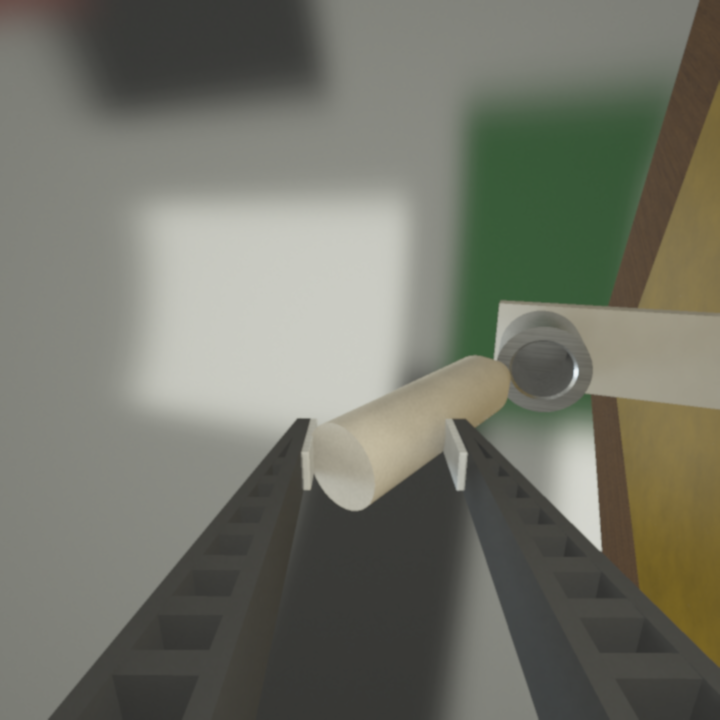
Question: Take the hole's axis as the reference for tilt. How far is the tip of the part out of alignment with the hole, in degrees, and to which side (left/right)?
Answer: 22 degrees, right
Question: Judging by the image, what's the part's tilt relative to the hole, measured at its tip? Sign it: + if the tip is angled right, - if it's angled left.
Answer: 22°
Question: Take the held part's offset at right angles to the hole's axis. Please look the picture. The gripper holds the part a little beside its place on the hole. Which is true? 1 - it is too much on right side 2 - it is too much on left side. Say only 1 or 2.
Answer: 2
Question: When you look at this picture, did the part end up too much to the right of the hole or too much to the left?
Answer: left
